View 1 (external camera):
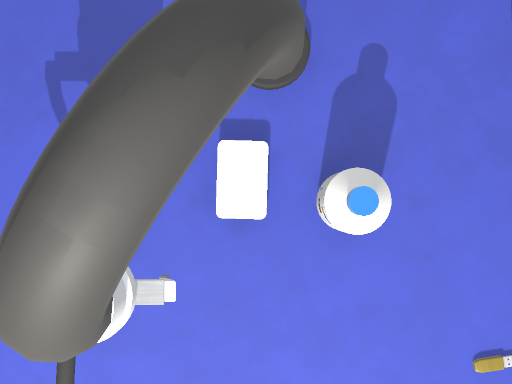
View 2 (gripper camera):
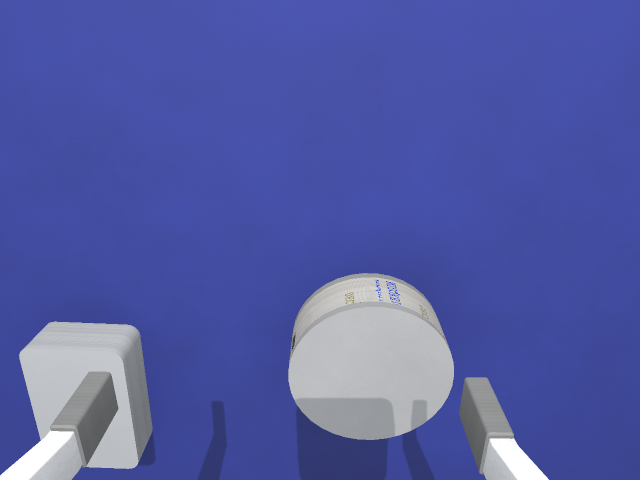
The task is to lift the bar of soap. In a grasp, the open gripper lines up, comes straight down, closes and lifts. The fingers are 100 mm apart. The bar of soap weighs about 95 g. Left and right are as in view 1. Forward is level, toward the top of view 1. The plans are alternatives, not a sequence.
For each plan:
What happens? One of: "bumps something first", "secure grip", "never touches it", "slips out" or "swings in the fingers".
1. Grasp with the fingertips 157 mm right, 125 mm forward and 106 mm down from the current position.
bumps something first
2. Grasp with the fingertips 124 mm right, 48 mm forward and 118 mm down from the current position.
never touches it
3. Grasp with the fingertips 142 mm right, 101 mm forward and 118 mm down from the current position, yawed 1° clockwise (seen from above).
bumps something first
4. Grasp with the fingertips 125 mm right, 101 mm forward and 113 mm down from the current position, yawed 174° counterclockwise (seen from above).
secure grip
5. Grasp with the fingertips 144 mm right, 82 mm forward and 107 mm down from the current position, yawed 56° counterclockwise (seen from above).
slips out
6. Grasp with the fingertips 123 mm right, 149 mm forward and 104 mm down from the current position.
slips out
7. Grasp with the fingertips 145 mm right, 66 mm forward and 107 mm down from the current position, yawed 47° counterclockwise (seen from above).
slips out
